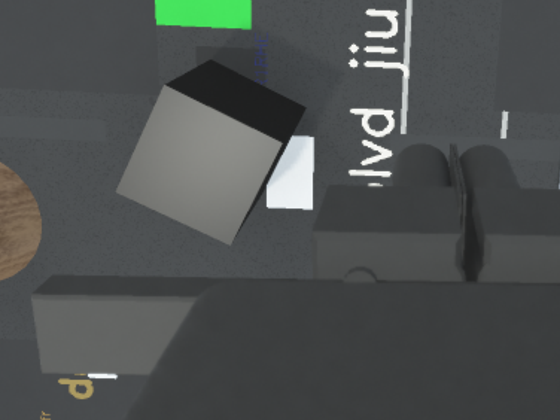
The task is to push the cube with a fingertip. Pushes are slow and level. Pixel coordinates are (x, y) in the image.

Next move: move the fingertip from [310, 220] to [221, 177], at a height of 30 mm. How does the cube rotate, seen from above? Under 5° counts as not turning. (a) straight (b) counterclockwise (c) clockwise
c
